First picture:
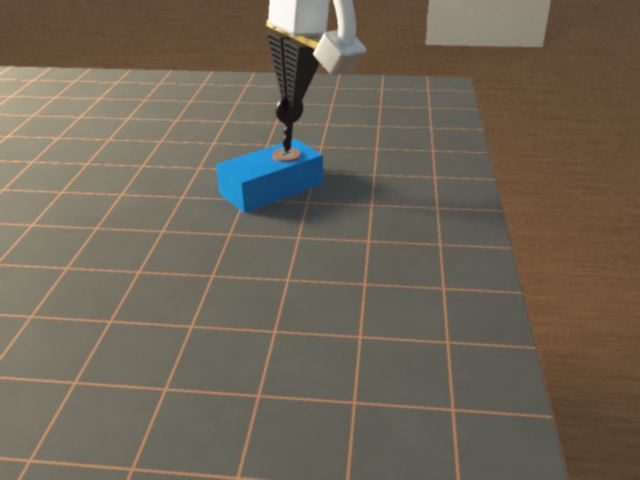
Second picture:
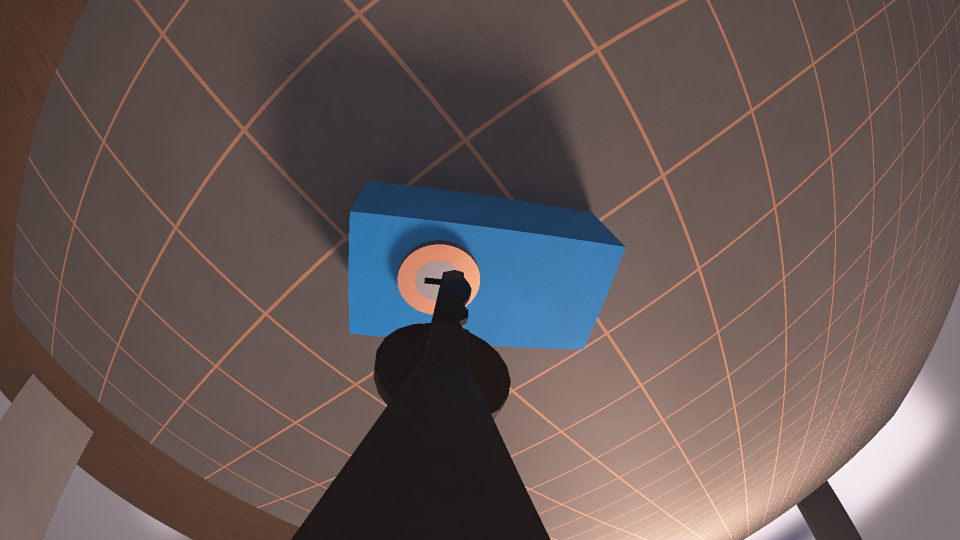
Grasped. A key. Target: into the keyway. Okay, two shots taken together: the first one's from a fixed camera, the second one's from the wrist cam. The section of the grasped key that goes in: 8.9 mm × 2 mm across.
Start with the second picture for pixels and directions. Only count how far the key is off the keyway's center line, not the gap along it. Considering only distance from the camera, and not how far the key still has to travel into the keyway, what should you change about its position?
Move it farther from the camera

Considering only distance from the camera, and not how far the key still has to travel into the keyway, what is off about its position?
It is too close to the camera

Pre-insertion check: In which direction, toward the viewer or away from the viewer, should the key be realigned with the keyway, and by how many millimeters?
Away from the viewer, 6 mm

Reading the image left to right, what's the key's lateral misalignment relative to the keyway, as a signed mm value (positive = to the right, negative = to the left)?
+6 mm

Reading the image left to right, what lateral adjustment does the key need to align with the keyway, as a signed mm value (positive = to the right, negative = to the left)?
-6 mm

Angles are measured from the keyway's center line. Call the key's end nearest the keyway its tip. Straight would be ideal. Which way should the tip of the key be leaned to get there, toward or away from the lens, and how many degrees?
Toward the lens, 2°

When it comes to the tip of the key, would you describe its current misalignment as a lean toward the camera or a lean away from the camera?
Away

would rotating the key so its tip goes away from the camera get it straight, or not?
no

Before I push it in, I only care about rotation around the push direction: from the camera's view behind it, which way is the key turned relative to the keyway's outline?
Clockwise

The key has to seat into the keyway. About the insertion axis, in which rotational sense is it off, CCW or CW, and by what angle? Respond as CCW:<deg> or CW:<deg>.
CW:5

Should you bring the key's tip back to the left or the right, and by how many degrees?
The left, 8°

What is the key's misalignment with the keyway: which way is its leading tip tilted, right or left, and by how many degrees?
Right, 8 degrees

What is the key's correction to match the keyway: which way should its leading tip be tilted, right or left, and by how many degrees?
Left, 8 degrees
